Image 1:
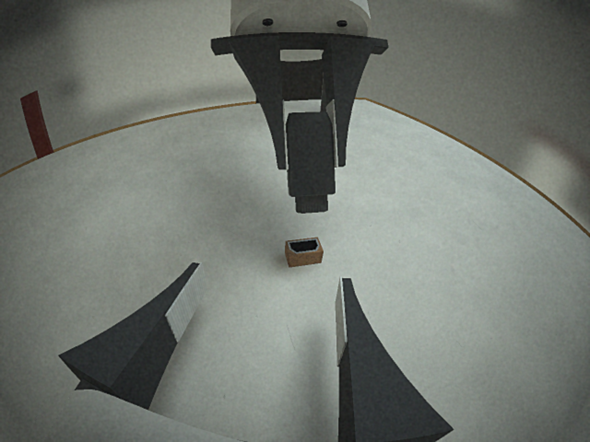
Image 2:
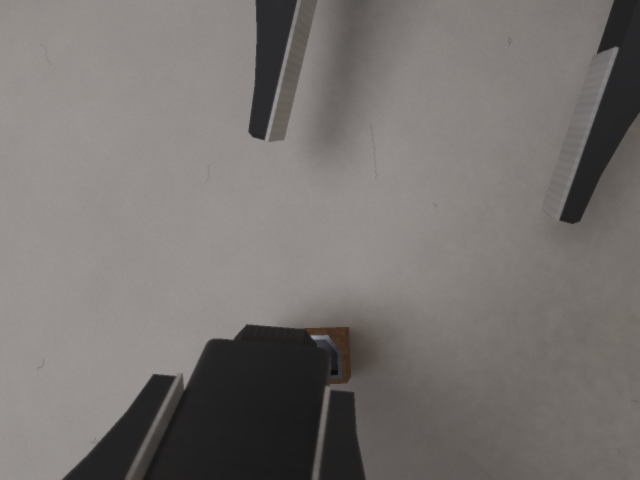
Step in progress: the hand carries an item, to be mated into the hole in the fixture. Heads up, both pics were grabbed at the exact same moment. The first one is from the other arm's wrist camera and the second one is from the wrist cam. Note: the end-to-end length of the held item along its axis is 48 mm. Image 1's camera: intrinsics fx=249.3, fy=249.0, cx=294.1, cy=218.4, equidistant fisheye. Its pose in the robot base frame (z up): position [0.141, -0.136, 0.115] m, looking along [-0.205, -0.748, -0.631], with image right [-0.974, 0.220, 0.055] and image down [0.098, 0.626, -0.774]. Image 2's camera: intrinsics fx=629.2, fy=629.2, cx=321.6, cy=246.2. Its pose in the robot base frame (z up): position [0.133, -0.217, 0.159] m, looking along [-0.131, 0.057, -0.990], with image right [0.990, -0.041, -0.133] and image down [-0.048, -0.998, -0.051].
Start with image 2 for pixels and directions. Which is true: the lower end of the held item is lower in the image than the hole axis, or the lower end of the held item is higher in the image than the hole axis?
Higher

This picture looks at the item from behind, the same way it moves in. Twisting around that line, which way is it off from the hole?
Clockwise.

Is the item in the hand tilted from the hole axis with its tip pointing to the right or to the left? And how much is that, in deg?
1° left

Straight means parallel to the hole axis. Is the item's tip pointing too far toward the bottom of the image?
No

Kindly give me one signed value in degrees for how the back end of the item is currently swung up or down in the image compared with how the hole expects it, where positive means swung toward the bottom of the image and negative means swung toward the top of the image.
+28°

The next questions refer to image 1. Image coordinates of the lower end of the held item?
[312, 211]

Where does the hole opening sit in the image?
[304, 246]

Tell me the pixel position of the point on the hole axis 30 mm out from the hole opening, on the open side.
[308, 205]

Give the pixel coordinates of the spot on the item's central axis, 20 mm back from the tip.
[310, 170]

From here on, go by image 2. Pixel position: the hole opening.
[303, 357]

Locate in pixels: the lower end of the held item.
[275, 343]

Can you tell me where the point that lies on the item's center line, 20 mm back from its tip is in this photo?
[255, 412]

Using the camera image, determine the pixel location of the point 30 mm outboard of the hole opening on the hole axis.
[277, 377]

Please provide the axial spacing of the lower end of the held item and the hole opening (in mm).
30.8

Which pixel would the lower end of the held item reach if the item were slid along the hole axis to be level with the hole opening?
[302, 330]

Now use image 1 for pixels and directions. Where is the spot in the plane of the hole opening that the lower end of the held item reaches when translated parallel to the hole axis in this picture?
[306, 254]
